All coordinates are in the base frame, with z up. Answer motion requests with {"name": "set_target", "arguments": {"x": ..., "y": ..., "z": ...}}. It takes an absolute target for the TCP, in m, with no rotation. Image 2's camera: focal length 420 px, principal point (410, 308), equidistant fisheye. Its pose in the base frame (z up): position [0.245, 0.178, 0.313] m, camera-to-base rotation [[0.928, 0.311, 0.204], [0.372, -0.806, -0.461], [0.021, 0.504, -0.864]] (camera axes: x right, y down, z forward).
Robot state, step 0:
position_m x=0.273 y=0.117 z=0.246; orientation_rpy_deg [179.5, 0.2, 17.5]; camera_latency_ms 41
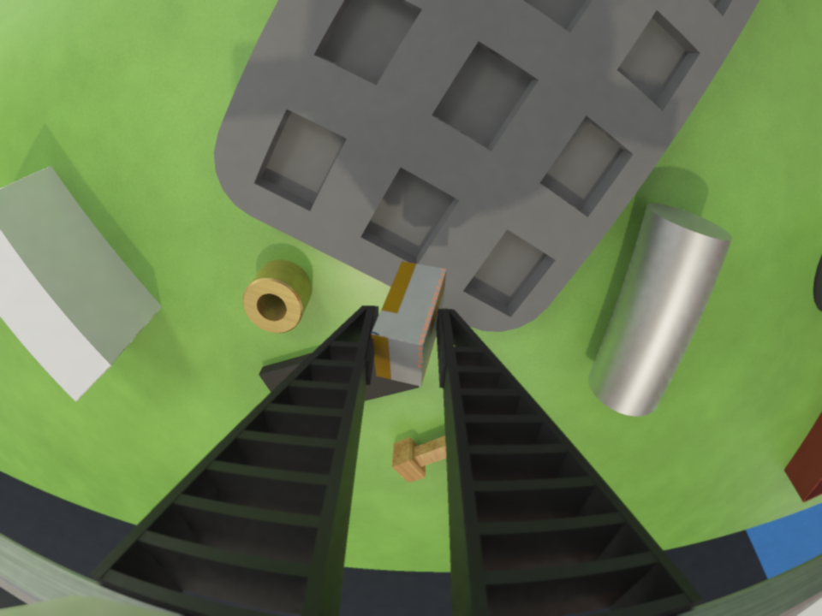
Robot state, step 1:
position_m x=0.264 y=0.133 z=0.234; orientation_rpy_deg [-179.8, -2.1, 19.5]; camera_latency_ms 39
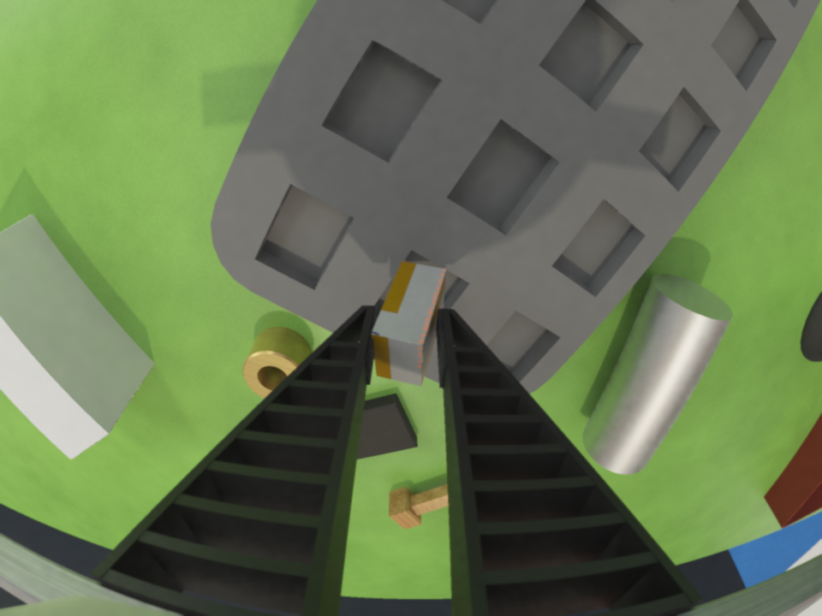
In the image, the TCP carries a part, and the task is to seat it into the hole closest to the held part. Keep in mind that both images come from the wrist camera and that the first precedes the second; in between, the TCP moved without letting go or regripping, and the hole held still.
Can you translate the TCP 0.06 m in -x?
{"name": "set_target", "arguments": {"x": 0.204, "y": 0.133, "z": 0.234}}
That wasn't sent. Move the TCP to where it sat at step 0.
{"name": "set_target", "arguments": {"x": 0.273, "y": 0.117, "z": 0.246}}
